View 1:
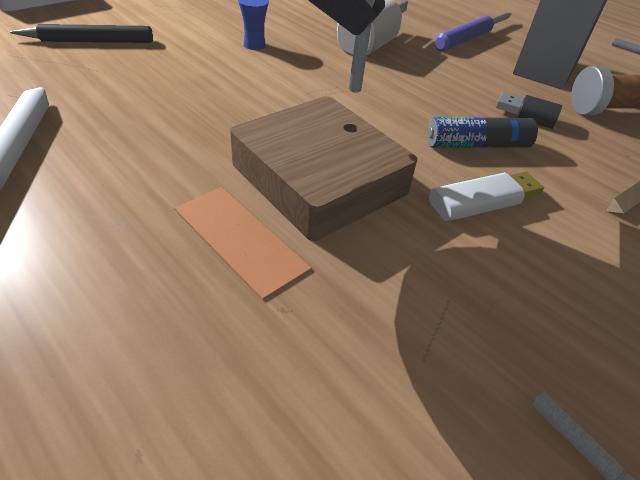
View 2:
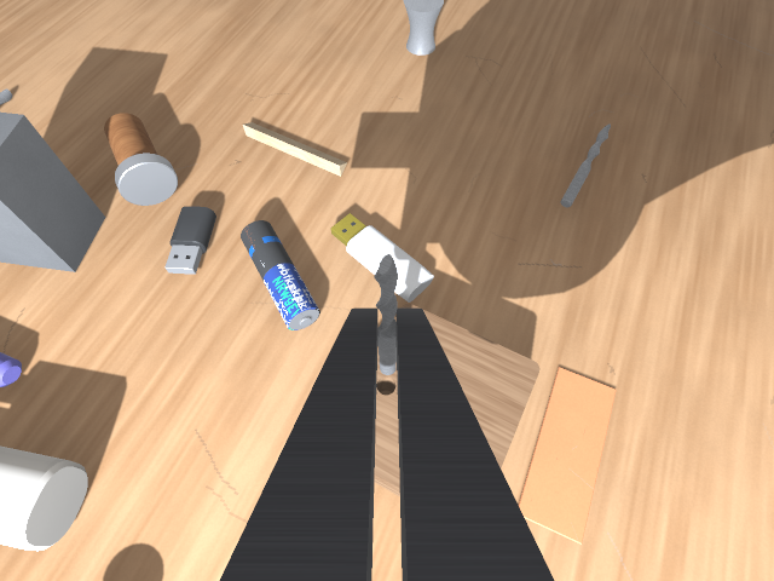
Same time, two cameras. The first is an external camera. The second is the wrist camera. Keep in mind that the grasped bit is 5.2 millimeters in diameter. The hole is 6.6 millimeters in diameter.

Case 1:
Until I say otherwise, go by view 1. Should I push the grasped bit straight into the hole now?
Yes. It's lined up and straight, so slide it straight in.
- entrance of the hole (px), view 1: (350, 128)
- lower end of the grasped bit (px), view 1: (354, 90)
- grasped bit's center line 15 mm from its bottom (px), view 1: (360, 53)
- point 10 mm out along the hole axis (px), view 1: (353, 107)
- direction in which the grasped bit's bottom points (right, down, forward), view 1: [-0.08, 0.70, 0.71]
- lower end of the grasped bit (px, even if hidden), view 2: (387, 367)
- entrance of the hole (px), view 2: (386, 385)
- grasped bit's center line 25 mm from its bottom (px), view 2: (387, 334)
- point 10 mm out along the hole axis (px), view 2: (386, 375)
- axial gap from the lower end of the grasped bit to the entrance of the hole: 18.0 mm
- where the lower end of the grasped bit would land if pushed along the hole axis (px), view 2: (387, 386)
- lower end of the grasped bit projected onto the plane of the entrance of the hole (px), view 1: (349, 128)
